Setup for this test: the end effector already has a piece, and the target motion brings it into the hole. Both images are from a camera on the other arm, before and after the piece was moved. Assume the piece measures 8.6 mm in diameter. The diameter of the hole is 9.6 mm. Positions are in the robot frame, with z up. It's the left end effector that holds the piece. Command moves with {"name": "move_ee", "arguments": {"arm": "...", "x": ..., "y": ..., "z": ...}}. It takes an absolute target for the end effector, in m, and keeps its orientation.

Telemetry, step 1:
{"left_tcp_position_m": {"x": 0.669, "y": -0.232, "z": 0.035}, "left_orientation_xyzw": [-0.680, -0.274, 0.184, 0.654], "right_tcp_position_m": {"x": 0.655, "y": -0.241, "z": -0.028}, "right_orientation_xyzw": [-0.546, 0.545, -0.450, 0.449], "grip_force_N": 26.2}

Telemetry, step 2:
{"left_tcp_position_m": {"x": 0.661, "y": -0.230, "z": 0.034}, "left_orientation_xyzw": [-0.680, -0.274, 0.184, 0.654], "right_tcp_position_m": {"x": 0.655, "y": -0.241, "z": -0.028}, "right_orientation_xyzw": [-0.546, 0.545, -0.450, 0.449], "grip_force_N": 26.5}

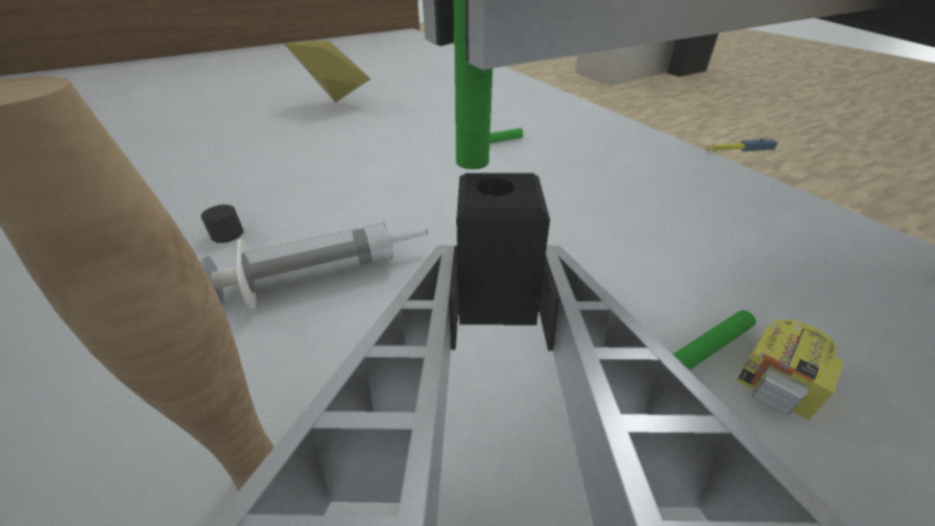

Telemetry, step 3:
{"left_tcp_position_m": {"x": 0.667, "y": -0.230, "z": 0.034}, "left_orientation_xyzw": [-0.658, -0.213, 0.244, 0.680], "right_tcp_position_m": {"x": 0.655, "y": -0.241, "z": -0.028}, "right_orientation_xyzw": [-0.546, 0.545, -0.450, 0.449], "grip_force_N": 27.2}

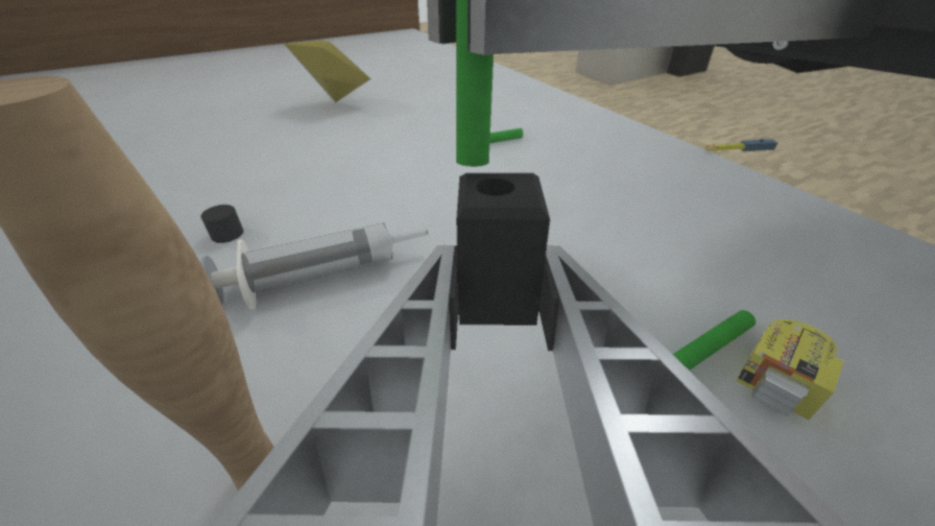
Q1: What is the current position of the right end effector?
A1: {"x": 0.655, "y": -0.241, "z": -0.028}
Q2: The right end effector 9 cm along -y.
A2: {"name": "move_ee", "arguments": {"arm": "right", "x": 0.655, "y": -0.331, "z": -0.028}}
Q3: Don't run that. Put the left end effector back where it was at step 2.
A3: {"name": "move_ee", "arguments": {"arm": "left", "x": 0.661, "y": -0.230, "z": 0.034}}
